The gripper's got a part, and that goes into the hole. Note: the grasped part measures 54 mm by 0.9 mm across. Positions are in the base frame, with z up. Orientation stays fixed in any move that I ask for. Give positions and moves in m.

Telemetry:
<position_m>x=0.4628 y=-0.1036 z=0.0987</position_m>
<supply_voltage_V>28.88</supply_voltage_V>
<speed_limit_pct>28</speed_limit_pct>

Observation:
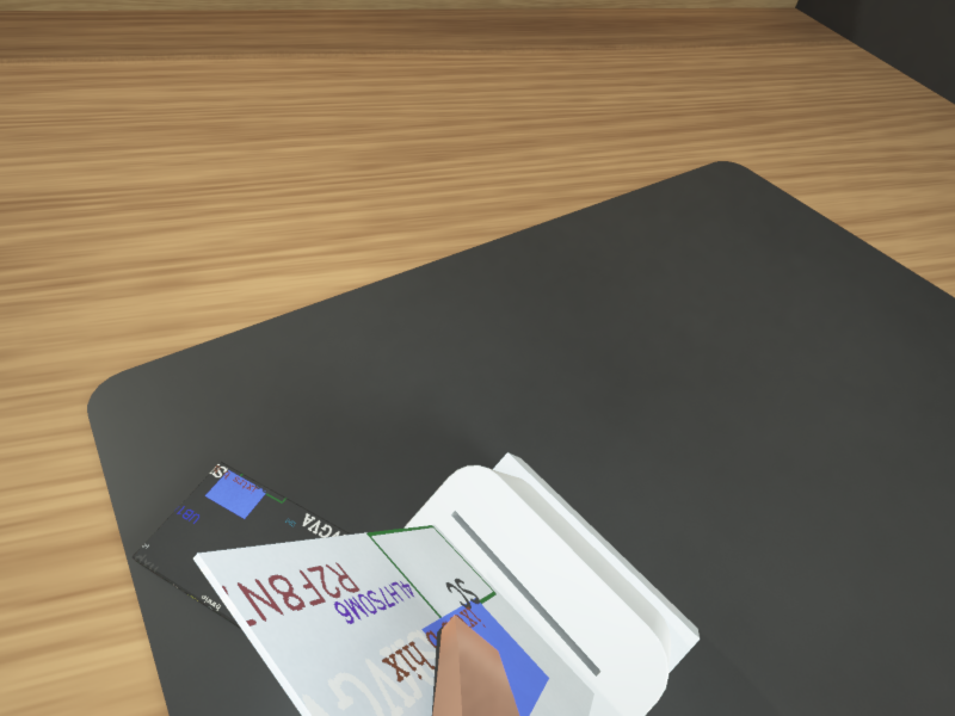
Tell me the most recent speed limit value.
28%

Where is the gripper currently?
x=0.4628 y=-0.1036 z=0.0987
